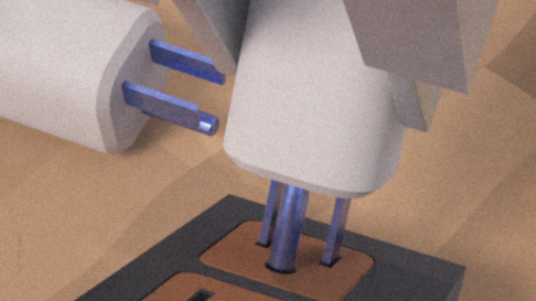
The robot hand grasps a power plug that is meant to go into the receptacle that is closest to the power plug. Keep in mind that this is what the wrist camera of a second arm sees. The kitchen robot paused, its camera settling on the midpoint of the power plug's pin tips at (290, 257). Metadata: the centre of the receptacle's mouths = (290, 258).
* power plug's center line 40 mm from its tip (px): (335, 48)
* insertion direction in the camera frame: [-0.23, 0.91, 0.35]
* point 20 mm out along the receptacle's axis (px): (312, 157)
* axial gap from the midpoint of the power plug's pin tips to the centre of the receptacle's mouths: 0.2 mm
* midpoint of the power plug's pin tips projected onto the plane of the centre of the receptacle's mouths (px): (290, 258)
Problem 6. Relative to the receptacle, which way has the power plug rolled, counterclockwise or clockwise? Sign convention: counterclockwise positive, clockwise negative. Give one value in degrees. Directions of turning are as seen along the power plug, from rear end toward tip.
0
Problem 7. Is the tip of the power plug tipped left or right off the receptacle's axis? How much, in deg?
0°
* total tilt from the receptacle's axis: 0°
